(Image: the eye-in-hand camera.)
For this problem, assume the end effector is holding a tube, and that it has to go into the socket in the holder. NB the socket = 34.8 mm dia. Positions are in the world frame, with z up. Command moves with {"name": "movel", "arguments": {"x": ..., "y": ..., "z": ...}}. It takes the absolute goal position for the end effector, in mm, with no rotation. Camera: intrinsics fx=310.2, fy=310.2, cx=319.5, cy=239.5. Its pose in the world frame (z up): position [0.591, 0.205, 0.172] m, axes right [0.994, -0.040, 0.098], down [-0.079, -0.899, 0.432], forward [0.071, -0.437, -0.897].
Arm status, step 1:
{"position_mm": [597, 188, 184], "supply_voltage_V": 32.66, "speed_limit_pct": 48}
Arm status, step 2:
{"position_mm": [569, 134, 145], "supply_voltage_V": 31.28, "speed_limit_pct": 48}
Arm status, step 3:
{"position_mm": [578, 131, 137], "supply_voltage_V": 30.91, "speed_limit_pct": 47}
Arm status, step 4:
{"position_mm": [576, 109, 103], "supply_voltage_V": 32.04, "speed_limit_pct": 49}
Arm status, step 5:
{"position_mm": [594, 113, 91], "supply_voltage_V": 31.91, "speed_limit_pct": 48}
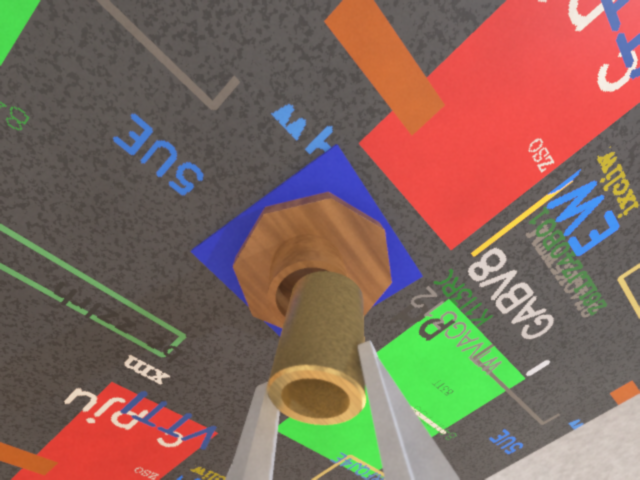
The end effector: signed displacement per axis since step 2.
[25, -21, -54]
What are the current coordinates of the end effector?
[594, 113, 91]
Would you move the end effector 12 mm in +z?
{"name": "movel", "arguments": {"x": 594, "y": 113, "z": 103}}
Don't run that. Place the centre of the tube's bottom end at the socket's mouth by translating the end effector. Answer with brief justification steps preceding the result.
Now at [594, 113, 91]
Move by [-7, -6, -11]
x: 594 - 7 = 587
y: 113 - 6 = 107
z: 91 - 11 = 80
So: {"name": "movel", "arguments": {"x": 587, "y": 107, "z": 80}}
